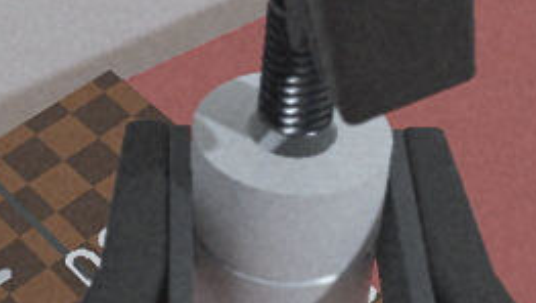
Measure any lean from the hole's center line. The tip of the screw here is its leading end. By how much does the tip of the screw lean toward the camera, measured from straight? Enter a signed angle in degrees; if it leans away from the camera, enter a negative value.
-3.4°
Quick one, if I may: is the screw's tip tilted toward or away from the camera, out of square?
Away
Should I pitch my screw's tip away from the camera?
No.
